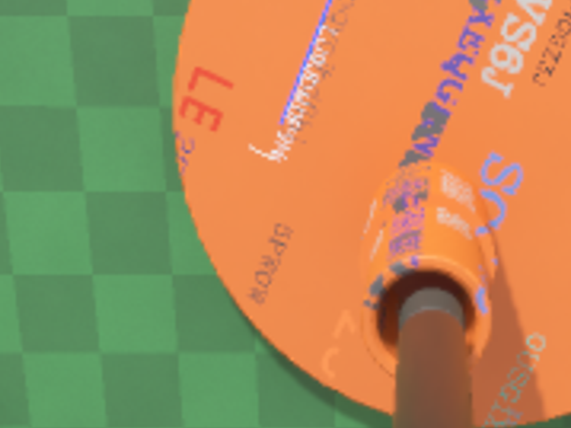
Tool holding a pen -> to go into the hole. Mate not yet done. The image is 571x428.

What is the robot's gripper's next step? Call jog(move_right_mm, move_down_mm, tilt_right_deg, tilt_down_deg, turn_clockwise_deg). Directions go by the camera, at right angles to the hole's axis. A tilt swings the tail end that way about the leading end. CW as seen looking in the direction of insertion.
jog(-0.8, 1.2, 0, 0, 0)
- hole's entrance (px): [426, 322]
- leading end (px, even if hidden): [431, 319]
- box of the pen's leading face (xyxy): [406, 294, 456, 344]
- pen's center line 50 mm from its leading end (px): [433, 424]
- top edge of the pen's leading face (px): [431, 294]
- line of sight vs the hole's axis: 13.8 degrees
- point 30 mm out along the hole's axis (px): [425, 380]
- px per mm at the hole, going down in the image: 6.8
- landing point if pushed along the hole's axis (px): [431, 314]
